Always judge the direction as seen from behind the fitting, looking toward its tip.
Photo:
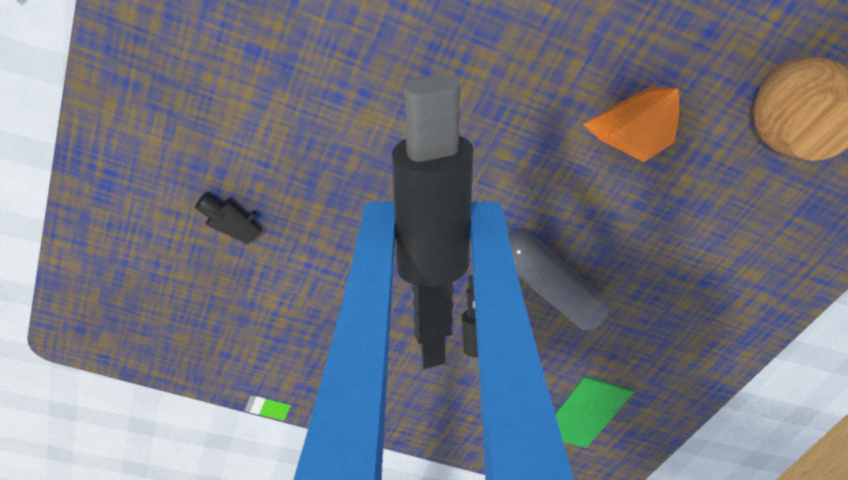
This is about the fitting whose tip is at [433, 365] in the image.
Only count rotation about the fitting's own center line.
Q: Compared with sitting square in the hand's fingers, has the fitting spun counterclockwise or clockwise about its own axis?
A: counterclockwise
